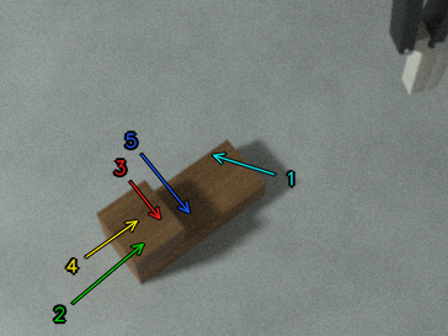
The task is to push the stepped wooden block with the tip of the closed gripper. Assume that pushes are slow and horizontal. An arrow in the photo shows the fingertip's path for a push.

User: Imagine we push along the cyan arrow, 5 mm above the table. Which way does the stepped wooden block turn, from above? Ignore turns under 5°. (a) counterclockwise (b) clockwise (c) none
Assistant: a
